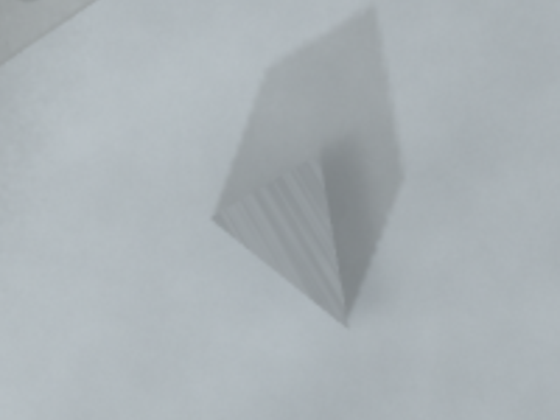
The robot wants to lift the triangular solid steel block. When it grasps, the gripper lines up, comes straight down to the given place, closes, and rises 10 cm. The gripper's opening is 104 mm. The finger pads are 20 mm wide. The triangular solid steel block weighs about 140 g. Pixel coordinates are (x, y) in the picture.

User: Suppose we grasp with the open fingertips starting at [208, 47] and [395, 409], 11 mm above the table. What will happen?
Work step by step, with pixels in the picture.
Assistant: Way in: clear.
The fingers overlap it by 16 mm from their tips.
Width at the pads: 42 mm
Once gripped, the pads press on it head-on.
Weight: about 140 g
Center of mass: [292, 233], 5 mm horizontally from the middle of where it's gripped
The pads can hold that.
Answer: It's held firmly, and lifts cleanly.
